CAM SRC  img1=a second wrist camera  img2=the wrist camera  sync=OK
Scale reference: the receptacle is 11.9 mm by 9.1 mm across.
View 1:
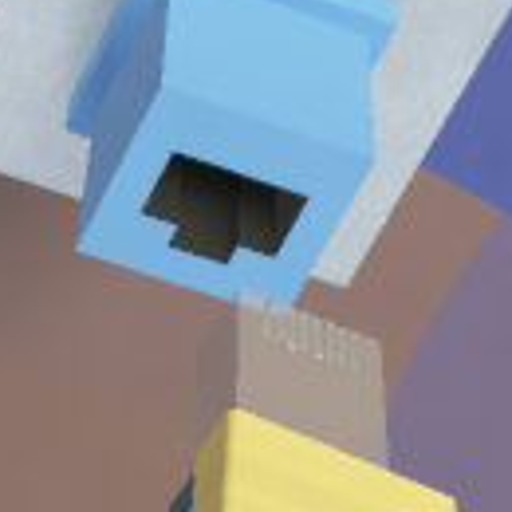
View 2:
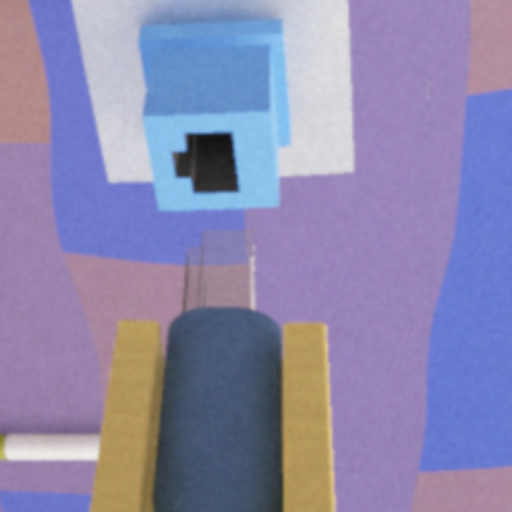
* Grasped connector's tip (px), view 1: (289, 342)
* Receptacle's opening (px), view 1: (224, 205)
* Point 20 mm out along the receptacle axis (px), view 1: (217, 404)
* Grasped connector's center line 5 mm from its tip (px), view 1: (289, 396)
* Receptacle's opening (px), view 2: (212, 163)
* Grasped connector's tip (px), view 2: (229, 258)
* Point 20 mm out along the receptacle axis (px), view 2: (205, 264)
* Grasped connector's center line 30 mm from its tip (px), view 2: (221, 440)
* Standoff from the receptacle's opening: 14.9 mm
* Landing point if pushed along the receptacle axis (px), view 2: (232, 185)
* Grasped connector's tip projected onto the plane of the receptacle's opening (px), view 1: (287, 200)

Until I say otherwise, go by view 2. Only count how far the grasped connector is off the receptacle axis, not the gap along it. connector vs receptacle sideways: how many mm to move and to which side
3.1 mm, left

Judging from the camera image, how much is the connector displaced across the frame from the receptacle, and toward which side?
3.1 mm toward the right

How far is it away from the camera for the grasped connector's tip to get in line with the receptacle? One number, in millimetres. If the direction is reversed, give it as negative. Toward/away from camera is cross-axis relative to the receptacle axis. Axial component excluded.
-4.1

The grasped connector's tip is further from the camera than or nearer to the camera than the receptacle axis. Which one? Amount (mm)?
Further, 4.1 mm

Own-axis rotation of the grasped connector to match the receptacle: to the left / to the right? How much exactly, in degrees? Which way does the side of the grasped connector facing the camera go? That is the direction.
Left, 4°

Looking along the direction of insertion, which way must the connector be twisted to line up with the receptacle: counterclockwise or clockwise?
counterclockwise

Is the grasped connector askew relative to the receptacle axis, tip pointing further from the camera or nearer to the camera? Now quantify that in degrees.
0°
